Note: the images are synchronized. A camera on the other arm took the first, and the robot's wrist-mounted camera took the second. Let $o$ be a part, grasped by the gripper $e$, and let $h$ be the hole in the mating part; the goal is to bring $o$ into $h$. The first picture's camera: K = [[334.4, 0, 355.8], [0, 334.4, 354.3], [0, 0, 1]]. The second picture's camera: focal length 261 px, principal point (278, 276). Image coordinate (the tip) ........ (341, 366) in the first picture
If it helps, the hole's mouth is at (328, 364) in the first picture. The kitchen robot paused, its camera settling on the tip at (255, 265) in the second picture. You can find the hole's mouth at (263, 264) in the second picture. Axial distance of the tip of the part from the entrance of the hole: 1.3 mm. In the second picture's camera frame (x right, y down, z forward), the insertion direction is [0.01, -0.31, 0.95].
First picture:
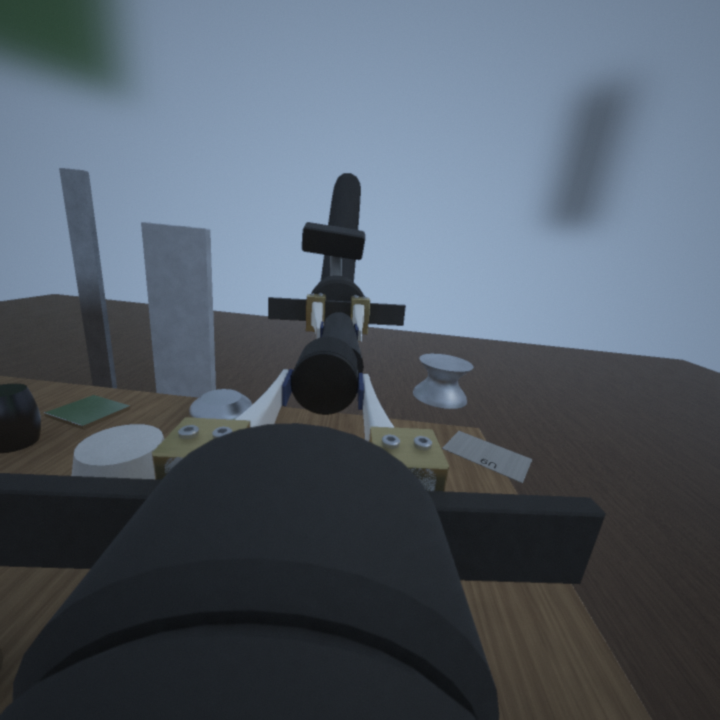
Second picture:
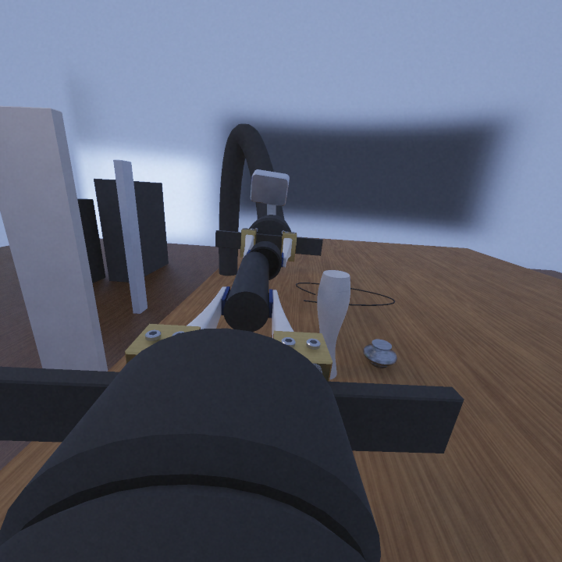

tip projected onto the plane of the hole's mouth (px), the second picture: (255, 264)
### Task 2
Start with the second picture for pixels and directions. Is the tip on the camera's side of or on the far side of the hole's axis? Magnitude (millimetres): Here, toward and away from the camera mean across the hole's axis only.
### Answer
2.8 mm to the far side
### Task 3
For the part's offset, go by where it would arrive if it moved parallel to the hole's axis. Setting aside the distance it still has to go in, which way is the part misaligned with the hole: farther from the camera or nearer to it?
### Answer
Farther
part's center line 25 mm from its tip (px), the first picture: (340, 352)
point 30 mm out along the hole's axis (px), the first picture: (331, 348)
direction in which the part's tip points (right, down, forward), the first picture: [0.07, 0.31, -0.95]
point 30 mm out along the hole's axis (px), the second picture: (260, 274)
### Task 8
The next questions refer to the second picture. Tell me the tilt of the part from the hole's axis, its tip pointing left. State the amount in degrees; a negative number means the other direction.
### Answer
2.6
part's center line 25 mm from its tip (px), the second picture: (253, 273)
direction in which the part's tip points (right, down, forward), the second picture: [-0.03, -0.31, 0.95]
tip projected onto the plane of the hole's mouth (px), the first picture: (341, 367)
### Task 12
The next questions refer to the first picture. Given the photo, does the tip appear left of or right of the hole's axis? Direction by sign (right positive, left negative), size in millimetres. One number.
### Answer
7.3
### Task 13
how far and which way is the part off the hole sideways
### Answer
7.3 mm right
